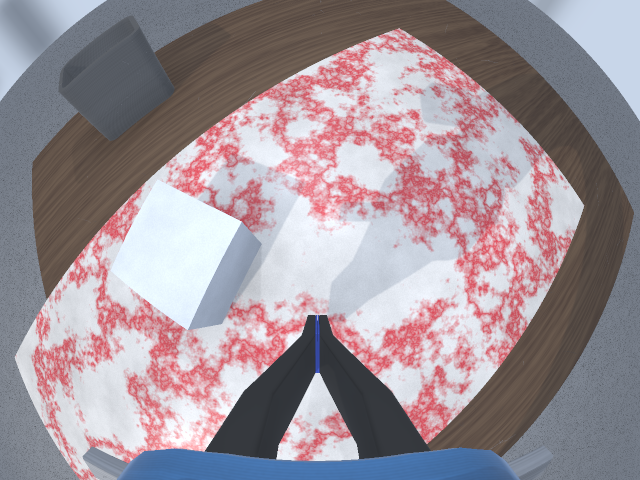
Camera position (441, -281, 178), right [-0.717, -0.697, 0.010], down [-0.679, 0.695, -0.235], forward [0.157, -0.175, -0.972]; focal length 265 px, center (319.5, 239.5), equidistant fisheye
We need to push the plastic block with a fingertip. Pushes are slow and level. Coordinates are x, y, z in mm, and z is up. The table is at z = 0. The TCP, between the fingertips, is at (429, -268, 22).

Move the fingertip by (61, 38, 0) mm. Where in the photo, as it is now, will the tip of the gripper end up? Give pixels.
(204, 302)

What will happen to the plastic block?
It slides, and turns clockwise by about 15° (seen from above).

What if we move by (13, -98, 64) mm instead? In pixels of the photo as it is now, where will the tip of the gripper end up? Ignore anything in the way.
(450, 154)
